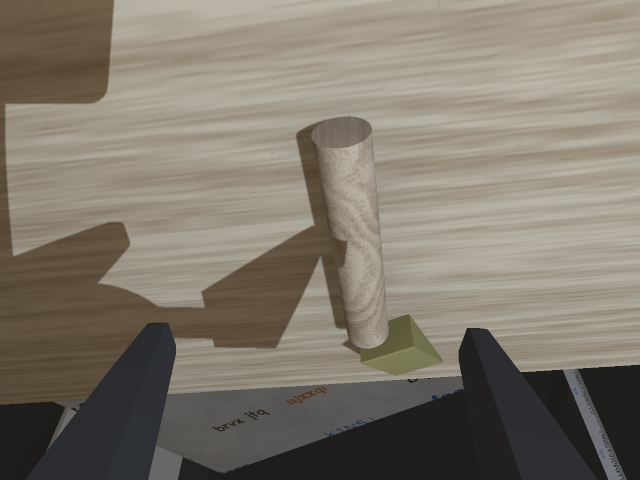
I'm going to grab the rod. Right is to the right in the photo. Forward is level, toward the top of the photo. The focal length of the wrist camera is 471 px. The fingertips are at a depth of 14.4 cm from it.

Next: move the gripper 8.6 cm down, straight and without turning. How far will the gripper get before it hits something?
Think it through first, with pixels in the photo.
Path of the gripper's tip: (317, 337) to (320, 175)
Height above the table: 10.4 cm to 1.8 cm
Nothing is in the way.
Answer: All the way

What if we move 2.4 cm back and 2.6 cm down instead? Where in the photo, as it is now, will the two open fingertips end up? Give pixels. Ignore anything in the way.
(202, 315) and (435, 319)

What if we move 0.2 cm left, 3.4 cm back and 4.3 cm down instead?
(208, 298) and (419, 302)

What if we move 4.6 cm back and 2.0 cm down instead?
(208, 360) and (428, 364)

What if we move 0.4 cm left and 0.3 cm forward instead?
(157, 328) and (451, 334)

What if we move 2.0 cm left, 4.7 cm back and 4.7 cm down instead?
(175, 308) and (374, 312)

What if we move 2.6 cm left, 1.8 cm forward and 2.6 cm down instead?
(97, 234) and (375, 239)

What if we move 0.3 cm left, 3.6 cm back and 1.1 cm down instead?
(190, 367) and (427, 371)
